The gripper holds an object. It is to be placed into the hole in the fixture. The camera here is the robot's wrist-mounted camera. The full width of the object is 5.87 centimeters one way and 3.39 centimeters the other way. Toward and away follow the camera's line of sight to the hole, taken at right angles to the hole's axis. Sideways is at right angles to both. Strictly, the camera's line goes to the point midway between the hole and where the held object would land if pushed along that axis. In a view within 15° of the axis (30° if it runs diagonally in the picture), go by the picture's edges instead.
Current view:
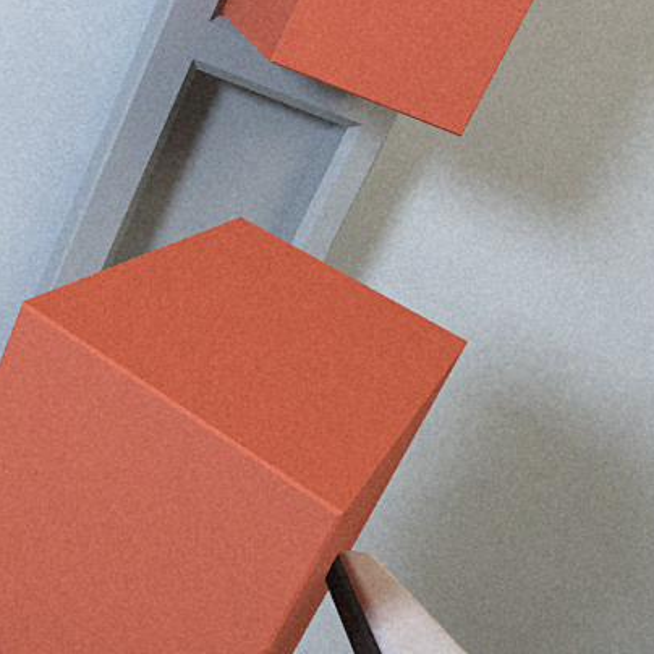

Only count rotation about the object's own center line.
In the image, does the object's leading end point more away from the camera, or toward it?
Away

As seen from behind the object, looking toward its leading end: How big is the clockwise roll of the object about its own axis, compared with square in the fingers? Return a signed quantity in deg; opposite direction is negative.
24
